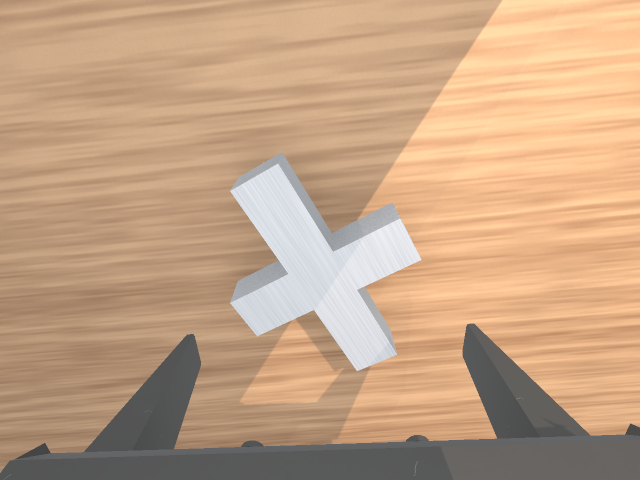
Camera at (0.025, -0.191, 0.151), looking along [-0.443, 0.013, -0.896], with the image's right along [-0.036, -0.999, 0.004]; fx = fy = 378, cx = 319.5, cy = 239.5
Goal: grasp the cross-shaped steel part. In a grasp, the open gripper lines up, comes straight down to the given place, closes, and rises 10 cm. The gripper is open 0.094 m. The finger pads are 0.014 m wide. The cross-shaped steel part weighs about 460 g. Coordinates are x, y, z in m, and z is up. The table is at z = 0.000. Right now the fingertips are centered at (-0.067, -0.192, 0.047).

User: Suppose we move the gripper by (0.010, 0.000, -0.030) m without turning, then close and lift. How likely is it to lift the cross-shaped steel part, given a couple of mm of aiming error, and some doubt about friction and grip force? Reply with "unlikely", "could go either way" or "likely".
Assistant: could go either way

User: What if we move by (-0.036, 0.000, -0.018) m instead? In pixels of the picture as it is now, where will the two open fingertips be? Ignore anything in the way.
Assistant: (224, 383) and (438, 376)
